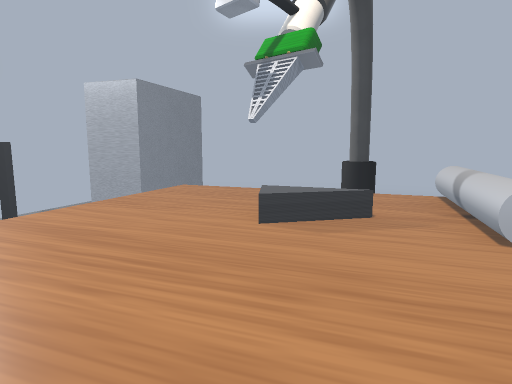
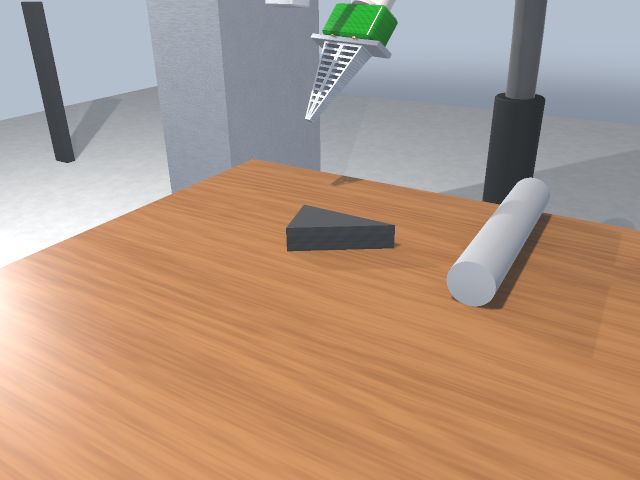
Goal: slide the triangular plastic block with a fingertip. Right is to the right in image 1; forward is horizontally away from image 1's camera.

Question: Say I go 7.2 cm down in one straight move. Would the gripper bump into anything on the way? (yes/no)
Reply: no
